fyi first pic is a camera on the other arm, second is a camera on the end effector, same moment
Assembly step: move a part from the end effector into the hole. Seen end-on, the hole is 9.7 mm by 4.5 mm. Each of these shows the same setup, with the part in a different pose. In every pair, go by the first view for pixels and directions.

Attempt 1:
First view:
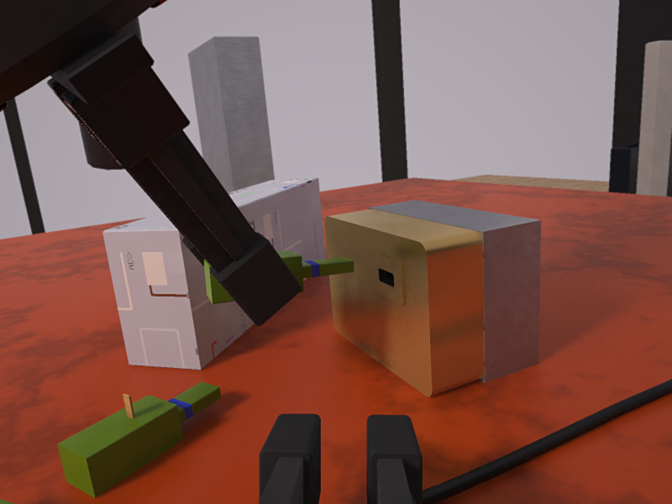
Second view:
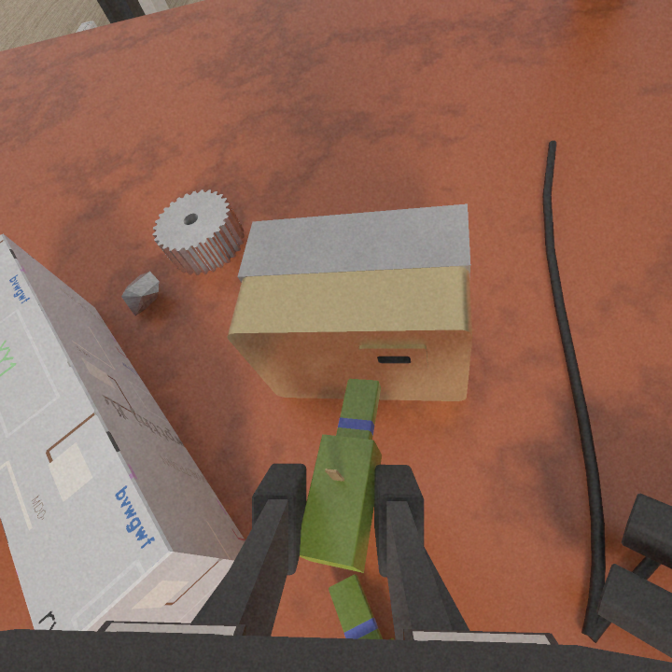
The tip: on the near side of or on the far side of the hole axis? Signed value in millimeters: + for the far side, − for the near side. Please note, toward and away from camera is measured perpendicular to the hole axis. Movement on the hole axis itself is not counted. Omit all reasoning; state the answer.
5.6

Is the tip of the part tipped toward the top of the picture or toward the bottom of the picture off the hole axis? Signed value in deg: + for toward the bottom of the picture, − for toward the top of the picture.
5

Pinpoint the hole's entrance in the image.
(386,277)

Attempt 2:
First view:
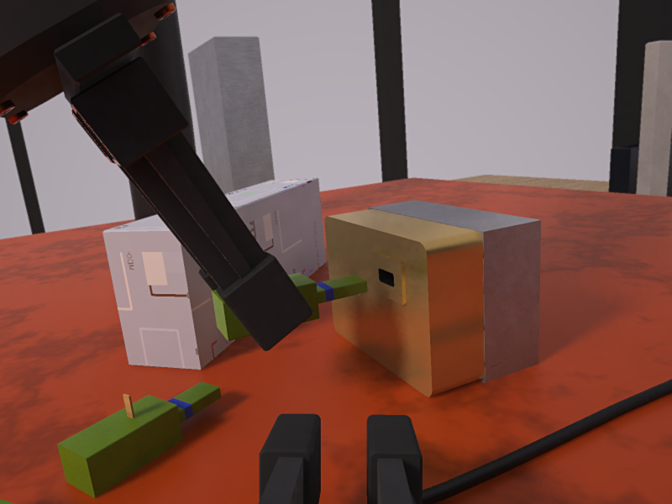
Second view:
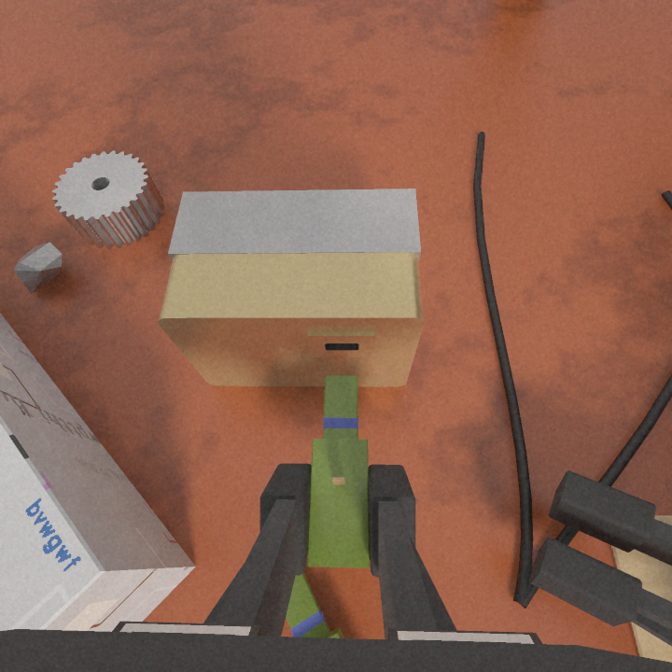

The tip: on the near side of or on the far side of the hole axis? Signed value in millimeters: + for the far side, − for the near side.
0.0

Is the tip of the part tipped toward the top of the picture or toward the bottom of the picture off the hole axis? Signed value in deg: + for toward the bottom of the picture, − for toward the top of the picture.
0

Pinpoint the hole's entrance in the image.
(386,277)

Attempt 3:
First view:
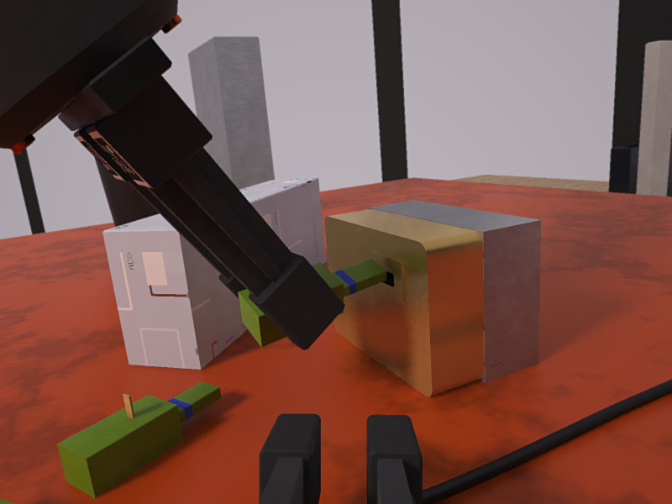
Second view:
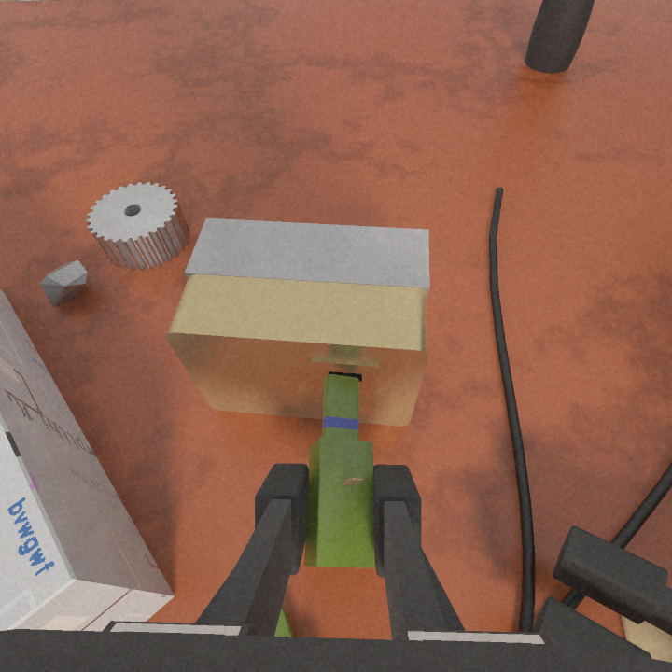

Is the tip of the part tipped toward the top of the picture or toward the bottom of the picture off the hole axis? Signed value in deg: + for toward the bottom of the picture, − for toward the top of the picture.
-8

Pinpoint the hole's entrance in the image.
(386,277)
